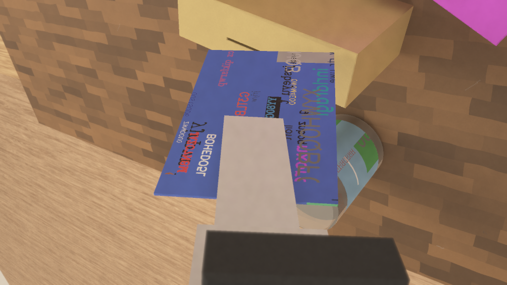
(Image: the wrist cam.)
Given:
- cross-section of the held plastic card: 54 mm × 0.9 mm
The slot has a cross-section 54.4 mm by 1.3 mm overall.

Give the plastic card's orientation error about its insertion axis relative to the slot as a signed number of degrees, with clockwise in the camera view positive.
-6°
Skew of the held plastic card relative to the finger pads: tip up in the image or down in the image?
Up
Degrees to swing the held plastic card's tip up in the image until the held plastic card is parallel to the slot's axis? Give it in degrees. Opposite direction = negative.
-21
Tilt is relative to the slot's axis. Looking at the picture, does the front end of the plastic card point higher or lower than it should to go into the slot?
higher
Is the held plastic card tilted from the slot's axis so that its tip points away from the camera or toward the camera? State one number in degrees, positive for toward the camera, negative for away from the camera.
-20
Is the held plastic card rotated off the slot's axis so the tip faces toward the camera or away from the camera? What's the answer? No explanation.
Away
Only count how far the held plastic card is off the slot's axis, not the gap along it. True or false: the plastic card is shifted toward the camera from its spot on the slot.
True
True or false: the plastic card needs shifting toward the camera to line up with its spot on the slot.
False
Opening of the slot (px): x=271, y=57
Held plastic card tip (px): x=270, y=51
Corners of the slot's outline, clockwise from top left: x=228, y=38, x=319, y=76, x=319, y=78, x=228, y=40
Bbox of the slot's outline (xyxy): [228, 38, 319, 78]
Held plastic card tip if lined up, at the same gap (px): x=252, y=70
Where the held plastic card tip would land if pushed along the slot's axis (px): x=289, y=38
